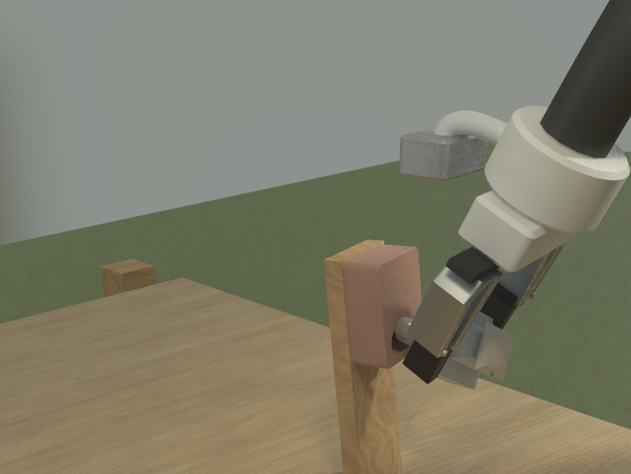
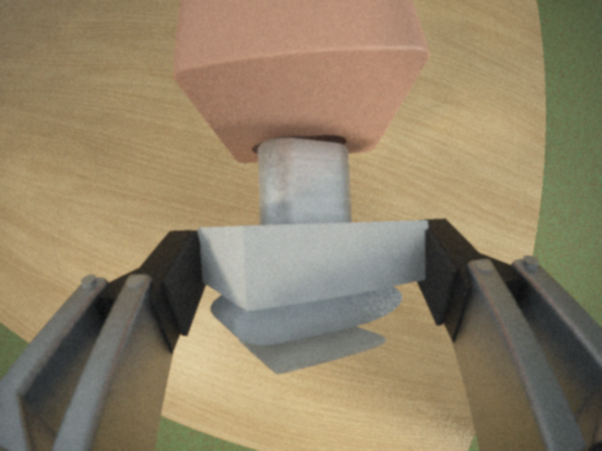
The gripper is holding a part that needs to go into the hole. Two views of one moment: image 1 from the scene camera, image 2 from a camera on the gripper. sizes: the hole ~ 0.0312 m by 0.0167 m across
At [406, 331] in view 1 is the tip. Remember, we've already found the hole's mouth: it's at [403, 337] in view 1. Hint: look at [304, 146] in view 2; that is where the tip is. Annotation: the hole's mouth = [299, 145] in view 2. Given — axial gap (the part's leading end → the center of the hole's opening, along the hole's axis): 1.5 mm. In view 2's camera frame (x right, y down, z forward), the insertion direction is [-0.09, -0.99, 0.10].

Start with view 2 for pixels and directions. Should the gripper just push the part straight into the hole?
No. Swing the part's tail end 3 degrees to the right and 5 degrees toward the viewer, pivoting on its tip. Twist it 30 degrees anticlockwise, as seen from its tail end. Move the part 1.7 mm to the left and 3.7 mm away from the viewer. Then guide it straight in.

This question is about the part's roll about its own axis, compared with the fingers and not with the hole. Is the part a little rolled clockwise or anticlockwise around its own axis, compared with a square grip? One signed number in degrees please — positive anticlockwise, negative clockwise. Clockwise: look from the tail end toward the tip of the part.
-31
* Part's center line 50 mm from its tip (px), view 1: [476, 347]
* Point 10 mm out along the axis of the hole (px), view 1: [417, 338]
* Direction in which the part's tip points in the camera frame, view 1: [-0.80, -0.15, 0.58]
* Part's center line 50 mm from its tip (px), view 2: [309, 305]
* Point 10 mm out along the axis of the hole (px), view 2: [302, 175]
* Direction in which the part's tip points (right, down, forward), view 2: [-0.03, -1.00, 0.01]
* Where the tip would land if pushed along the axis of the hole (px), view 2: [304, 141]
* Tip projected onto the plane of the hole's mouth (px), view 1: [404, 330]

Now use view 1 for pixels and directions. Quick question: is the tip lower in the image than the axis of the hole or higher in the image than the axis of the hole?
Higher

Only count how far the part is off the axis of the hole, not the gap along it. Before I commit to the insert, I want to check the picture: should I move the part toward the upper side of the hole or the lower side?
Move it toward the lower side in the picture.

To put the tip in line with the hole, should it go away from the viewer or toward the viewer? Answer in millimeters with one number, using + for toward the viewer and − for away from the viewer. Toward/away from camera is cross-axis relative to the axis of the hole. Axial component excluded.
0.2
